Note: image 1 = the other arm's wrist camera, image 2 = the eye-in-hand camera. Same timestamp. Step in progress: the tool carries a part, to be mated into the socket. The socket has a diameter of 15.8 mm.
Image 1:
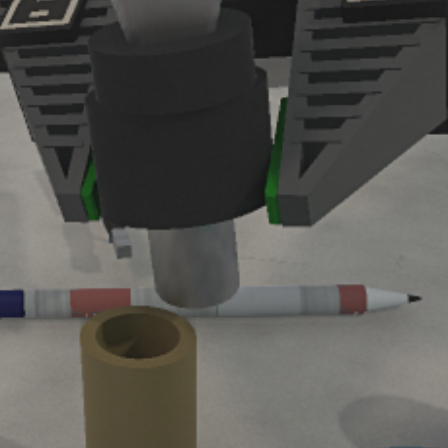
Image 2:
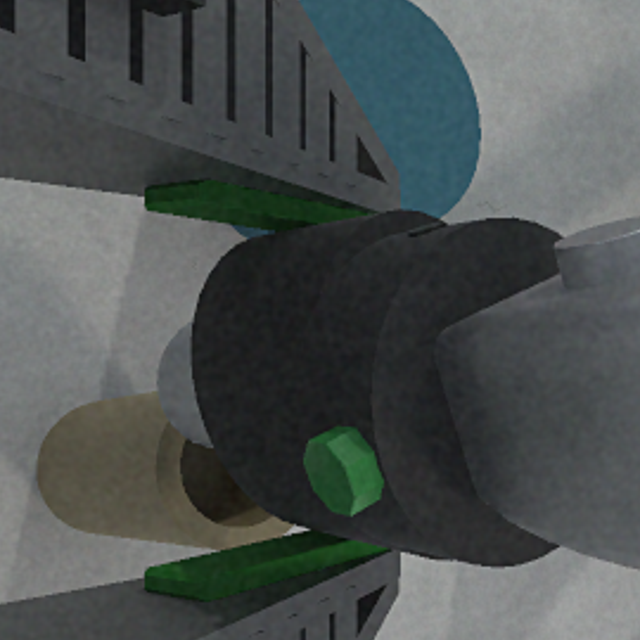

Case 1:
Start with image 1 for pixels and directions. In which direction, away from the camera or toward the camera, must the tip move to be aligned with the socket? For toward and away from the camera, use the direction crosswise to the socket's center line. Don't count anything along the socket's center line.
Toward
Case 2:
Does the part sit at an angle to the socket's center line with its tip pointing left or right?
Right
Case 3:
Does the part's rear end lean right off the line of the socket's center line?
No
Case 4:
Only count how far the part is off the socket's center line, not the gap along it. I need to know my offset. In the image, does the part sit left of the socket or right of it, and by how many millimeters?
Right of it, 11 mm
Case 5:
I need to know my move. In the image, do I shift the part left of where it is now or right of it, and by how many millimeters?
Left of it, 11 mm
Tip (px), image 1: [197, 287]
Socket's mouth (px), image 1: [137, 335]
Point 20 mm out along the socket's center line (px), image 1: [134, 241]
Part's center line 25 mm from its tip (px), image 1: [183, 165]
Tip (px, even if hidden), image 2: [220, 380]
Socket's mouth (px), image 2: [242, 463]
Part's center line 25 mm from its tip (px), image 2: [339, 385]
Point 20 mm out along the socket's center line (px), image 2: [324, 462]
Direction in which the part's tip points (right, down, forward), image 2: [-0.69, 0.00, 0.72]
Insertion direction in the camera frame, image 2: [-0.67, 0.09, 0.74]
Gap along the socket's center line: 8 mm
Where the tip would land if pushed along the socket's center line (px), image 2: [191, 385]
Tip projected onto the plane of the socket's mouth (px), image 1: [197, 326]
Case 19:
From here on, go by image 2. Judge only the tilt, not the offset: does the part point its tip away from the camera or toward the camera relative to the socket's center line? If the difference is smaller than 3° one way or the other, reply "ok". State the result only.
ok
